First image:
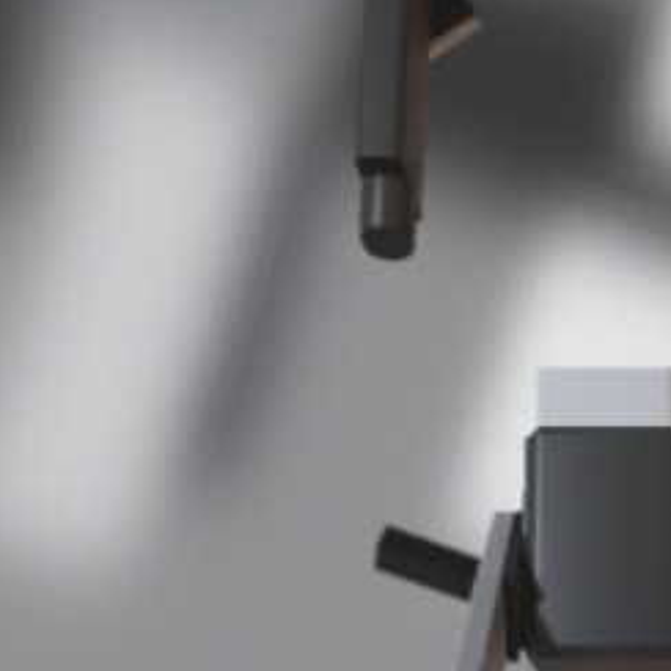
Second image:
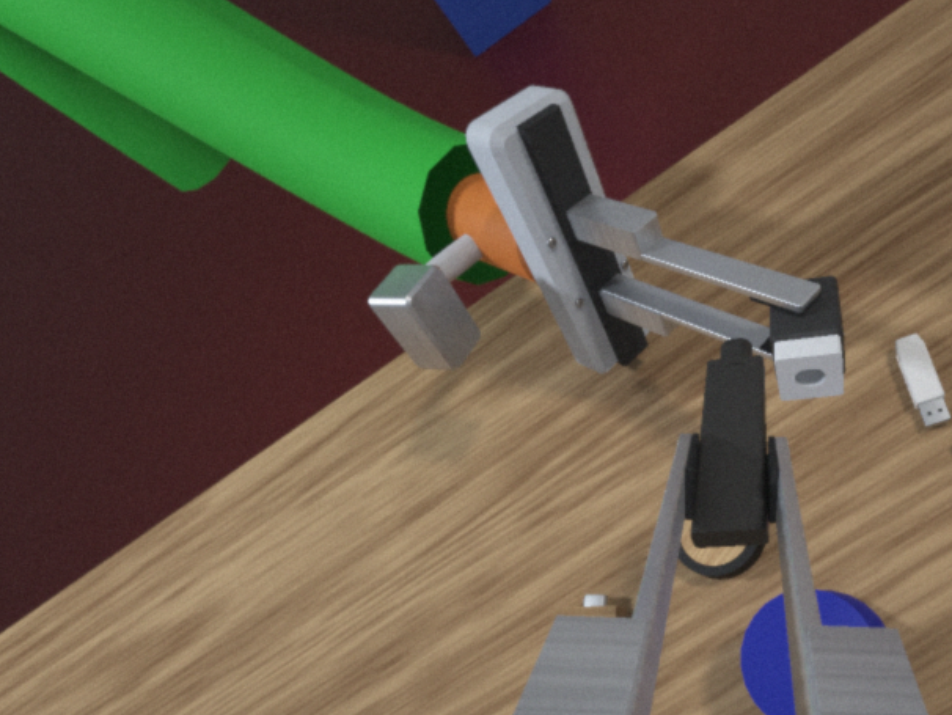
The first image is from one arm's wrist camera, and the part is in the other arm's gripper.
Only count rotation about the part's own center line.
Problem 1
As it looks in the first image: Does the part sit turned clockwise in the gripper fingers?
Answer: yes
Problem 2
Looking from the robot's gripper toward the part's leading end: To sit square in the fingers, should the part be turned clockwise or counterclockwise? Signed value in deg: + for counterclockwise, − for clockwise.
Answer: -10
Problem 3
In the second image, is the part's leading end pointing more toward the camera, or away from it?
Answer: away
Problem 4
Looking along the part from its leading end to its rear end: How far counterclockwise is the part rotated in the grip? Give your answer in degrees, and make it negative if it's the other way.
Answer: -10
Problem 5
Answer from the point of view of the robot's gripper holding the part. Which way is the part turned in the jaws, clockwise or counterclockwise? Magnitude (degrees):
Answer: counterclockwise, 10 degrees
